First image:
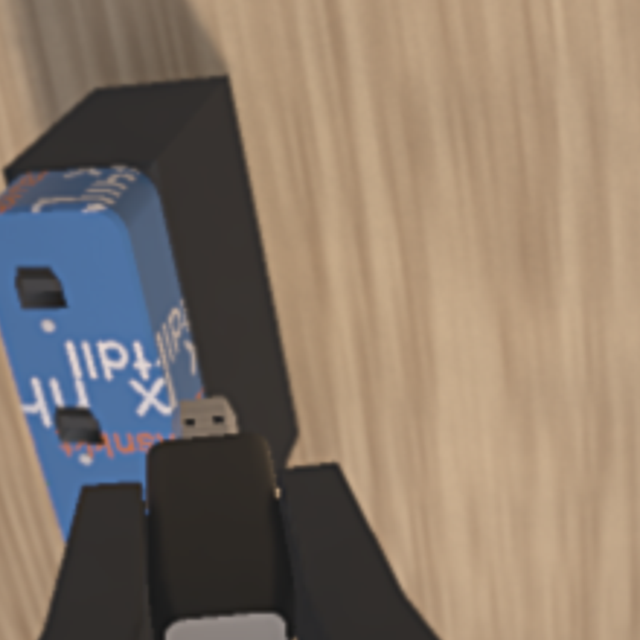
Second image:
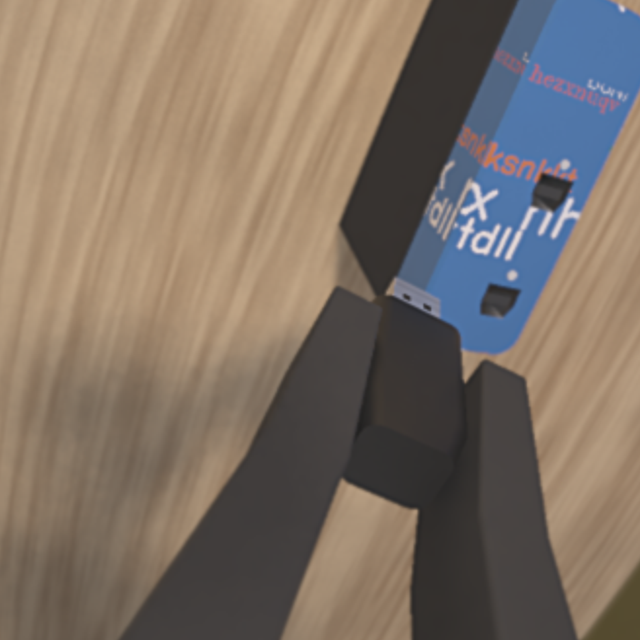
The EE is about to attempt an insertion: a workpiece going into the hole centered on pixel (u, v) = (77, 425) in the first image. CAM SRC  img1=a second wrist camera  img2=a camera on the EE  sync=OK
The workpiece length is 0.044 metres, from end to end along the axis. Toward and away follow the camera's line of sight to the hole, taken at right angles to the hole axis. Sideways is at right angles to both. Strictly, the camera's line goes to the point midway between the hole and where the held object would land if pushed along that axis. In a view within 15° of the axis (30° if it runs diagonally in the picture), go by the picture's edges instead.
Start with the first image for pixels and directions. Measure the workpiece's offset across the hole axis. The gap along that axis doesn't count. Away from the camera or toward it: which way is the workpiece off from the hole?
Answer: toward
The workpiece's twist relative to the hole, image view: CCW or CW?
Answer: CW
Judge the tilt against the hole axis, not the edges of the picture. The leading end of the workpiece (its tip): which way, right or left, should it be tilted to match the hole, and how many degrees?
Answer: Right, 16°
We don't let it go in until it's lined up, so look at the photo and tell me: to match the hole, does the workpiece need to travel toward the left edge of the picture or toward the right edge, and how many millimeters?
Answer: Toward the left edge, 14.9 mm
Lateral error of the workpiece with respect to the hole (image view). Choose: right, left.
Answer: Right
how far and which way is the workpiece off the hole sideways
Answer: 14.9 mm right
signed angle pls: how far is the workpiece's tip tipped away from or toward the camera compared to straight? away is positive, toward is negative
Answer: +13°
